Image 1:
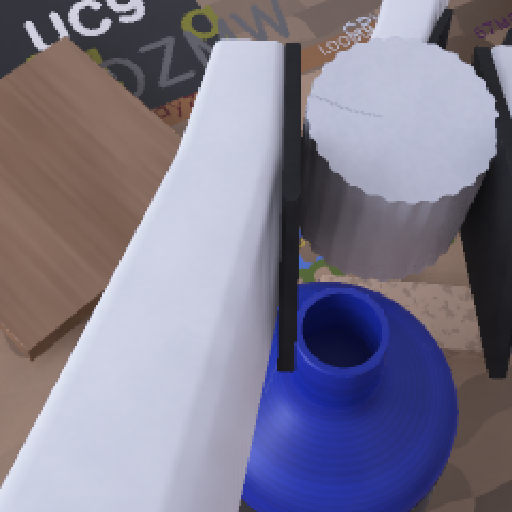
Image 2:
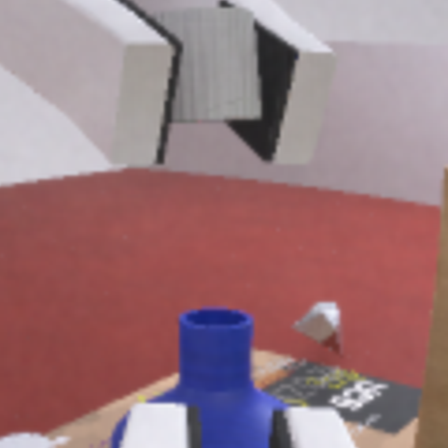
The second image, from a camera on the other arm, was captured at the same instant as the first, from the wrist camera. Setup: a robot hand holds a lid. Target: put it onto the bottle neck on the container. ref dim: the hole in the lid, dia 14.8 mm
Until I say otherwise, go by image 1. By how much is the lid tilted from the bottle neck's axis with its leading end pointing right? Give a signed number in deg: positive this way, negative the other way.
-3
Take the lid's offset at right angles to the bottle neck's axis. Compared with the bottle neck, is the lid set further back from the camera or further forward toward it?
Further forward
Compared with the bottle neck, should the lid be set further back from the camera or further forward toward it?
Further back
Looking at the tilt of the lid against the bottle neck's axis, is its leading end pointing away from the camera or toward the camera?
Away
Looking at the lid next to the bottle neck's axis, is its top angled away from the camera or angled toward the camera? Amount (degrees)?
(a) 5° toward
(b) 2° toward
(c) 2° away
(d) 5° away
a
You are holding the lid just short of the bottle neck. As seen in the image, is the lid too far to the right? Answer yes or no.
Yes
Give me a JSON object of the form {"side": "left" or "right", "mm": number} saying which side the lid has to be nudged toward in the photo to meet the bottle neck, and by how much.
{"side": "left", "mm": 1}
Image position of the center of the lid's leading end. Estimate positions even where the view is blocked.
x=376, y=203
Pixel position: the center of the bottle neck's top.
x=342, y=329
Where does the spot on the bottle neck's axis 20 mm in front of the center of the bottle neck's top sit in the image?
x=355, y=261
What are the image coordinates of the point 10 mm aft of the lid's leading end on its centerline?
x=389, y=160
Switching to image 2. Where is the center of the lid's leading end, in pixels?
x=207, y=120
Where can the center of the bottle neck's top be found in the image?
x=215, y=317
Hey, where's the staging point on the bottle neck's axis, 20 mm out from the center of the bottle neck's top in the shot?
x=215, y=211
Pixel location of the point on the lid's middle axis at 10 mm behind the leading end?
x=202, y=65
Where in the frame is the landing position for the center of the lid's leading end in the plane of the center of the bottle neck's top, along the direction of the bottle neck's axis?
x=208, y=316
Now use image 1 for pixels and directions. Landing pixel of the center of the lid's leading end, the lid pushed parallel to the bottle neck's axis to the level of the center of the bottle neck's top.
x=348, y=339
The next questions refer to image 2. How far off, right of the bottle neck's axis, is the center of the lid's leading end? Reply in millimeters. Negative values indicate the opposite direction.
-1
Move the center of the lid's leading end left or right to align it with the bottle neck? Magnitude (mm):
Right, 1 mm
